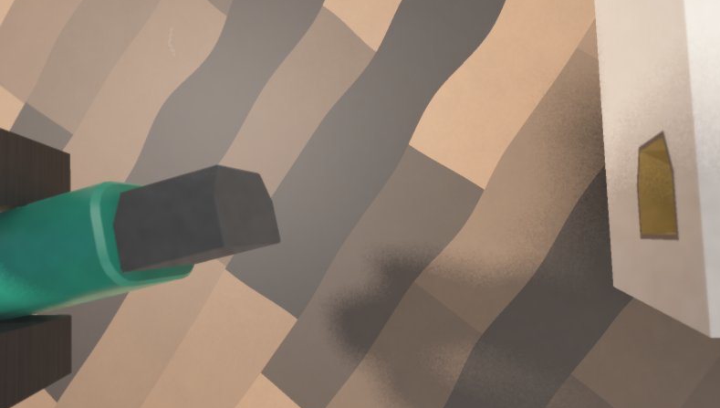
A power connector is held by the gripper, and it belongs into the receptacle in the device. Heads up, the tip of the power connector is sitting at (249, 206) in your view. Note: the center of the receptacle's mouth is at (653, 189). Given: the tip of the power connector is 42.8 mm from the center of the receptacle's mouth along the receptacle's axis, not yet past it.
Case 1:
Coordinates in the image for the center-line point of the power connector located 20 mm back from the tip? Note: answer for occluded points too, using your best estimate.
(98, 246)
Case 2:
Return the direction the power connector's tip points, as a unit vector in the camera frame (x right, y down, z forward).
[0.95, -0.24, -0.20]
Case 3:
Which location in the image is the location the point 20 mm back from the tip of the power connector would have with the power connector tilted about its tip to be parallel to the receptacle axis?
(95, 214)
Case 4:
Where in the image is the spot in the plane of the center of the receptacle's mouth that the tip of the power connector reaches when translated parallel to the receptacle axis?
(663, 183)
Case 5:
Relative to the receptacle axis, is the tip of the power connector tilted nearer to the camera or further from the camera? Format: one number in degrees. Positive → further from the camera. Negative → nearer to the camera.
1
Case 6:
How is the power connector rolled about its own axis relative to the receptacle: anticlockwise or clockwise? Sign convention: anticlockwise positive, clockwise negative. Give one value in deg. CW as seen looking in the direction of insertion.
-1
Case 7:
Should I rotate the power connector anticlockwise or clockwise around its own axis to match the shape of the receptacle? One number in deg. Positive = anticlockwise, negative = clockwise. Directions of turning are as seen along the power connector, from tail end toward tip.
1
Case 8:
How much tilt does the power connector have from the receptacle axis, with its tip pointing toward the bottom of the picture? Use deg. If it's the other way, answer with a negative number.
-11
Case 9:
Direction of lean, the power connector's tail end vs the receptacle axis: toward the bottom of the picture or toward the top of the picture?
Down
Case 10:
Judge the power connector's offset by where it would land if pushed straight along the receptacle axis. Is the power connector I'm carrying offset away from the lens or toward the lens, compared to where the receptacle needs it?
It's offset toward the lens.
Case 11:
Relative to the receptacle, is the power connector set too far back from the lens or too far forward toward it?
Too far forward toward the lens, 4 mm.
